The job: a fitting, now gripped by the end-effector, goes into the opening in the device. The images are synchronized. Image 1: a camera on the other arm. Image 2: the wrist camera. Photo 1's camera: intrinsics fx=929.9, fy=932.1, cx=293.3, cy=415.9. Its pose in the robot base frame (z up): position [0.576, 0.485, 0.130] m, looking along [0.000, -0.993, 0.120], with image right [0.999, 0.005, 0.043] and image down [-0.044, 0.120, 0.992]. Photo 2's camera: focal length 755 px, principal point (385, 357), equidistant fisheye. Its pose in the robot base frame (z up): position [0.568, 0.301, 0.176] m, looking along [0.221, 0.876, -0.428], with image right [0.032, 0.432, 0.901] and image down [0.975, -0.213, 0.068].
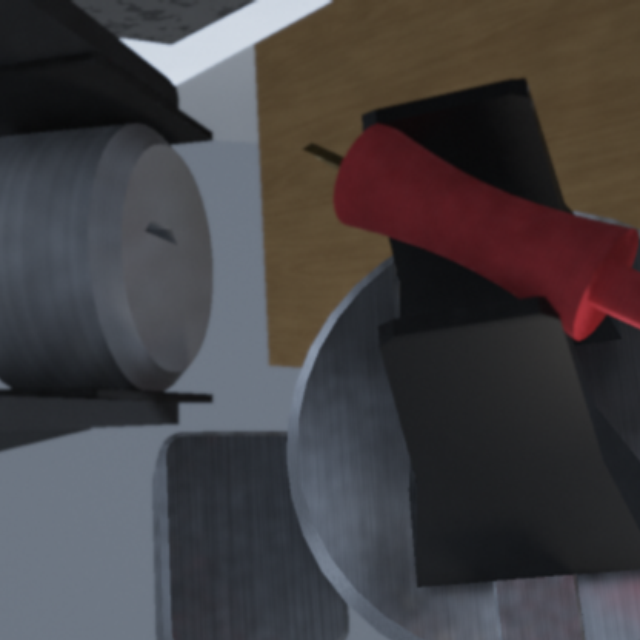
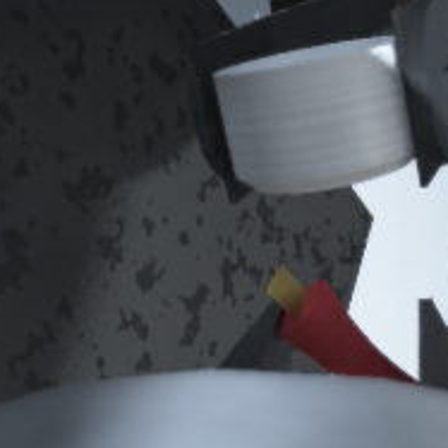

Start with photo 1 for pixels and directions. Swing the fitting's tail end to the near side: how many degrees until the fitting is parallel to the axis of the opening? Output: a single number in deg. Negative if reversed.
-20
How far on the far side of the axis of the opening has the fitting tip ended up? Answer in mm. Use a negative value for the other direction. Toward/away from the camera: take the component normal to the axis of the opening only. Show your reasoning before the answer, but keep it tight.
Photo 1: leading end at (318, 153), opening at (161, 231)
Photo 2: leading end at (271, 278), opening at (324, 165)
Let g be the gap along the axis, d the offset away from photo 1's camera, and s the offset downward in photo 1
s ≈ -6.3 mm
In photo 1 it looks 16.2 mm out along the axis: 0.91 g + 0.41 d + 0.02 s = 16.2
In photo 2 it looks -10.6 mm across the axis (right is positive): -0.62 d + 0.79 s = -10.6
Solving: g = 13.9 mm, d = 9.1 mm
=> 9.1
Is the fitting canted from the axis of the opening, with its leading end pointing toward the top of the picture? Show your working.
Leading end at (318, 153)
30 mm back along its center line: (588, 277)
If it were straight, that would be at (637, 126)
The difference has a component of 144.0 px toward the bottom of the picture
At about 11.61 px/mm, that's 144.0 / 11.61 = 12.4 mm
Its tail end leans asin(12.4 / 30) = 24° that way, so its leading end points toward the top of the picture
=> yes
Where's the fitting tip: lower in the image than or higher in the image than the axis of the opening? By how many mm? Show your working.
Leading end at (318, 153), opening at (161, 231)
Gap along the axis ≈ 13.8 mm
Pushed straight in, it lands at (190, 164)
Its miss has a component of 65.0 px toward the top of the picture
Scale that way ≈ 10.27 px/mm
Offset = 65.0 / 10.27 = 6.3 mm
=> higher, 6.3 mm
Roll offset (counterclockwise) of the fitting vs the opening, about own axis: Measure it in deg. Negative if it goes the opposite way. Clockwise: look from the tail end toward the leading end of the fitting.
1
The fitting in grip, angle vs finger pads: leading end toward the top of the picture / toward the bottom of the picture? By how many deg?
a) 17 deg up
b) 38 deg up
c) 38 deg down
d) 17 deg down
b
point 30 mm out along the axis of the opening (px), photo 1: (476, 212)
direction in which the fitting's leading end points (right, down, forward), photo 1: [-0.76, -0.48, 0.44]
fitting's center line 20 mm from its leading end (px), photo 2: (363, 369)
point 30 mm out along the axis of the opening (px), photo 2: (361, 353)
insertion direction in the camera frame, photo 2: [-0.16, -0.87, -0.46]
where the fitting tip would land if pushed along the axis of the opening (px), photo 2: (249, 185)
